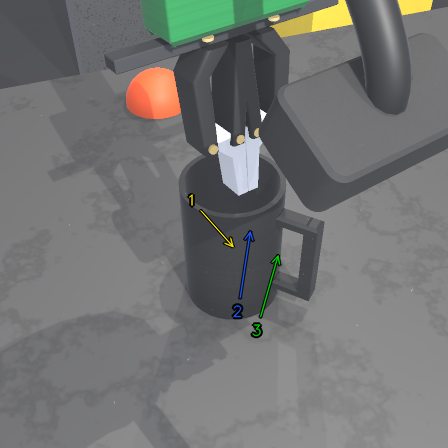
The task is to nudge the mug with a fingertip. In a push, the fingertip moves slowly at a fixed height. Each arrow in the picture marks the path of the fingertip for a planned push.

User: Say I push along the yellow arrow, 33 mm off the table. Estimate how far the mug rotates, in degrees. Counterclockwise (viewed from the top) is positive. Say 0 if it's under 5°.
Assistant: 0
